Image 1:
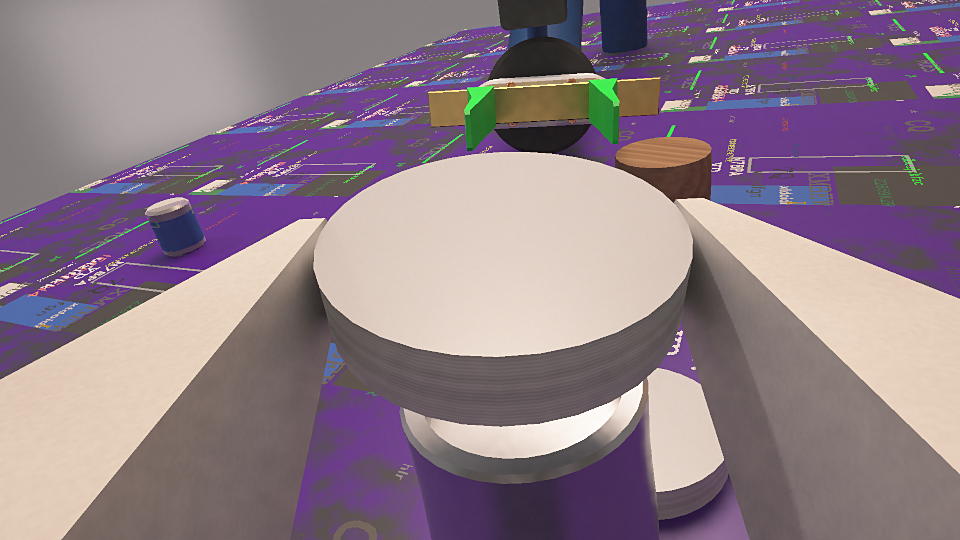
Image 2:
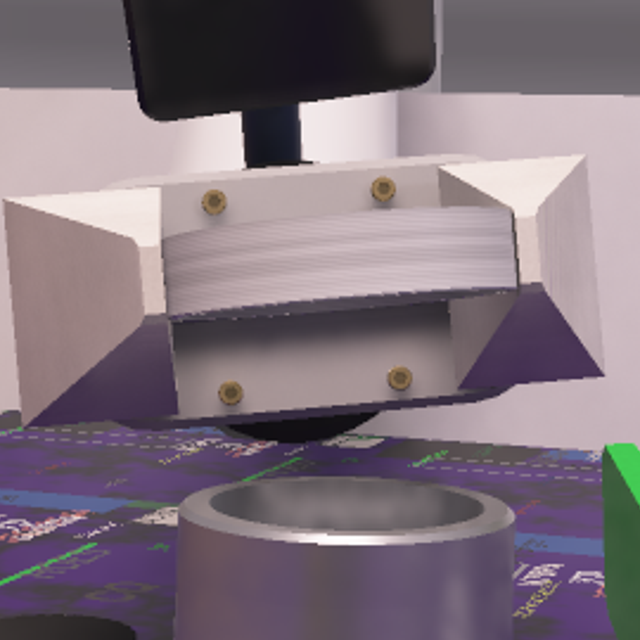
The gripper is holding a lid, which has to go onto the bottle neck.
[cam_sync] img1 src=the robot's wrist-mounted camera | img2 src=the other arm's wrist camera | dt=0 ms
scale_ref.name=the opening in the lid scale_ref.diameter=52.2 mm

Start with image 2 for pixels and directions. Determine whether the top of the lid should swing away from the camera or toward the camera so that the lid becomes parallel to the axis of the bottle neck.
Toward
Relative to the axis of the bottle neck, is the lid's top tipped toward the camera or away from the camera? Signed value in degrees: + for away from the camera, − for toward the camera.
6
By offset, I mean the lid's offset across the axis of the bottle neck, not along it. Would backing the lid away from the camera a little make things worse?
Yes
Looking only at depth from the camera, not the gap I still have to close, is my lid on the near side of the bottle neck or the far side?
It's on the far side.
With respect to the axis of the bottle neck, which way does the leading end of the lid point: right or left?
Right
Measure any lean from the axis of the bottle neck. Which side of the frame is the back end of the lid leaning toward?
Left
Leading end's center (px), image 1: (502, 292)
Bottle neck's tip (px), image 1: (519, 379)
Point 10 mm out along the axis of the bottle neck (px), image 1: (513, 341)
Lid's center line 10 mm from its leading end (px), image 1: (499, 240)
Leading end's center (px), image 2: (342, 305)
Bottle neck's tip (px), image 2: (347, 503)
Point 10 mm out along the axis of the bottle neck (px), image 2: (348, 438)
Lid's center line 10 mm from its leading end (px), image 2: (336, 241)
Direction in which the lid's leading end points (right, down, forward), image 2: [0.09, 1.00, 0.00]
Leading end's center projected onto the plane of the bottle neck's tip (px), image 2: (338, 488)
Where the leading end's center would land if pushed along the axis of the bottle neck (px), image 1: (524, 424)
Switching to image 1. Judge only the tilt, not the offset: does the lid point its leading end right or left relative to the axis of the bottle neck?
Left
